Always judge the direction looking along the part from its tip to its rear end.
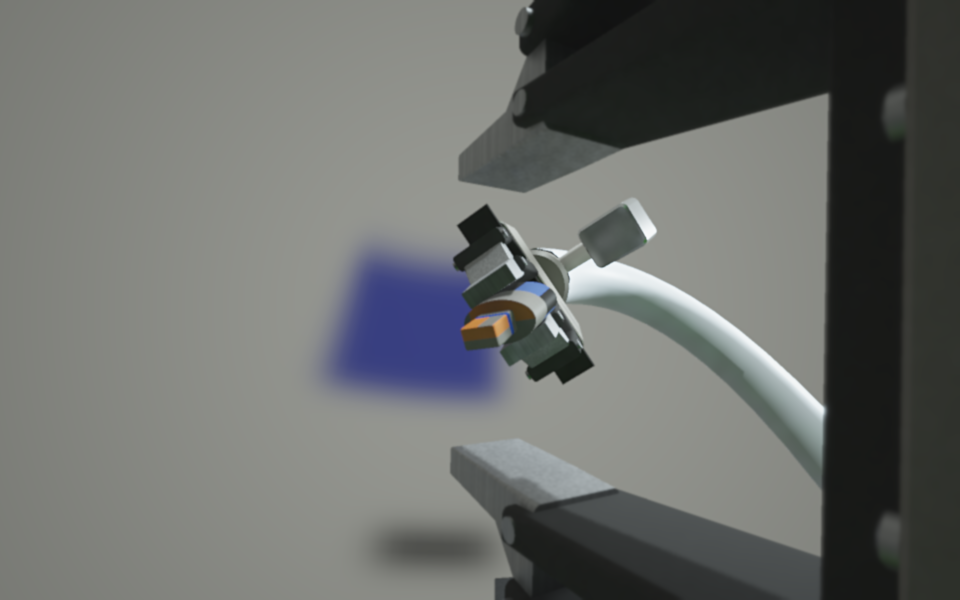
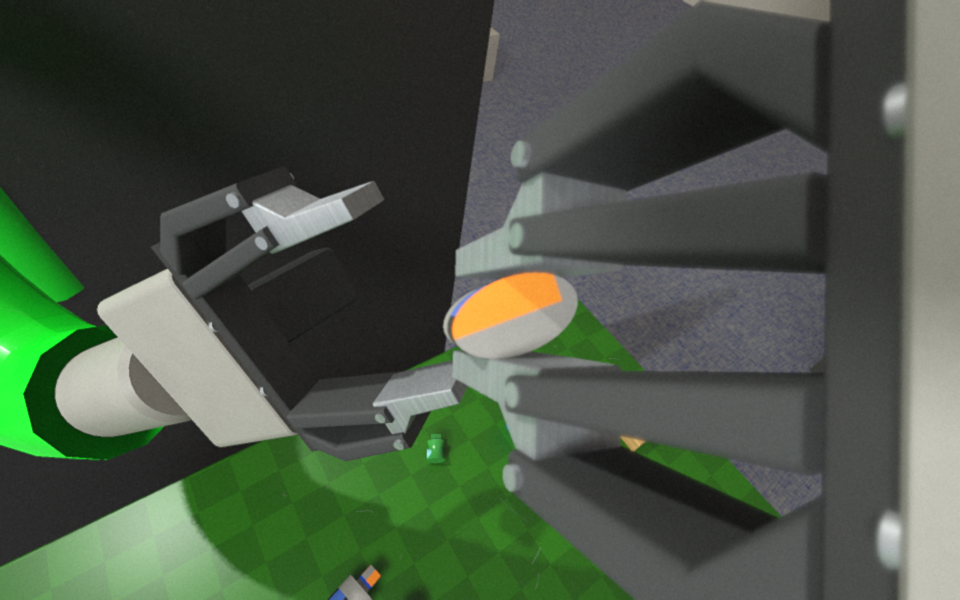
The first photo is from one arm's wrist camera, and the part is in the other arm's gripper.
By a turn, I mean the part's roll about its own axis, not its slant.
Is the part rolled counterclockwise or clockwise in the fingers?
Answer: Clockwise

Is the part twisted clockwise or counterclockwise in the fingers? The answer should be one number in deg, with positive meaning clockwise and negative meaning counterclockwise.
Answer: 21
